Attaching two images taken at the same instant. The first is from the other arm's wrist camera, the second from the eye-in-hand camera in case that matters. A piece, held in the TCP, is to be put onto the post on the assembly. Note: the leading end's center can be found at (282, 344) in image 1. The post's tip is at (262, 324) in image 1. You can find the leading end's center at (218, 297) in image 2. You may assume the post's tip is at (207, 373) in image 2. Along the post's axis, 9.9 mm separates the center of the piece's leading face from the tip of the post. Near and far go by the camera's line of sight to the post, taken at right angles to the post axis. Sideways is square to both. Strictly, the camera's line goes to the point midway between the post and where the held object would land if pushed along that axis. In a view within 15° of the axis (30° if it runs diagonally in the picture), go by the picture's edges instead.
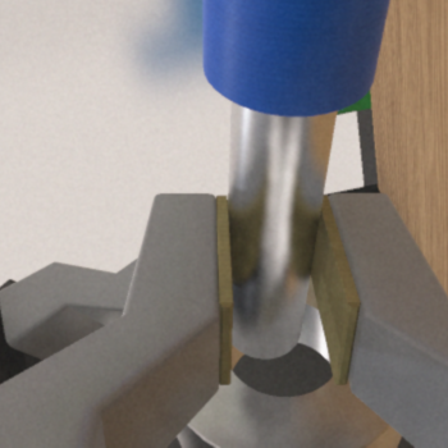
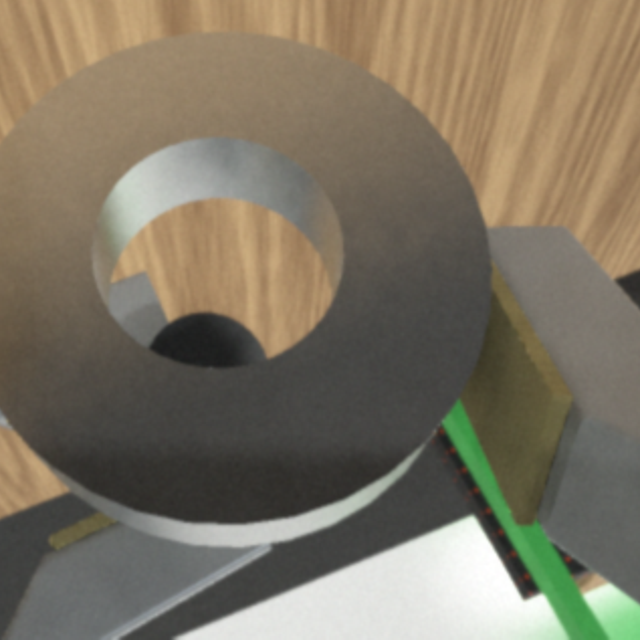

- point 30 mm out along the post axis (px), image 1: (254, 411)
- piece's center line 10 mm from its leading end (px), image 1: (283, 377)
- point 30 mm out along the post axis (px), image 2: (240, 281)
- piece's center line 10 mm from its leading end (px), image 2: (216, 257)
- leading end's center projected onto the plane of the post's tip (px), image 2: (209, 325)
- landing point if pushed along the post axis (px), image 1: (287, 312)
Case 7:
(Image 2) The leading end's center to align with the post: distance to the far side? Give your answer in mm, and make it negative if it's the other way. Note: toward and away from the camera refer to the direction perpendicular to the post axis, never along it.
-5.1
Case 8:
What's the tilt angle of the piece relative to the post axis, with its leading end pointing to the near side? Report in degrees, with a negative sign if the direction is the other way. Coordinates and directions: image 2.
0
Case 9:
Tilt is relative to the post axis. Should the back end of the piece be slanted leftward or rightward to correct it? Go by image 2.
It should be slanted rightward.
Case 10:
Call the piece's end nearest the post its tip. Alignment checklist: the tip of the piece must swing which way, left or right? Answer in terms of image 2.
left
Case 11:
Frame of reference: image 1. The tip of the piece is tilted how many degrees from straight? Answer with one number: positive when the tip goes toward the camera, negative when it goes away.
-4°
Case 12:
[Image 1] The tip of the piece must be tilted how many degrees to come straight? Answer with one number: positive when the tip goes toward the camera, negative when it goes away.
+4°
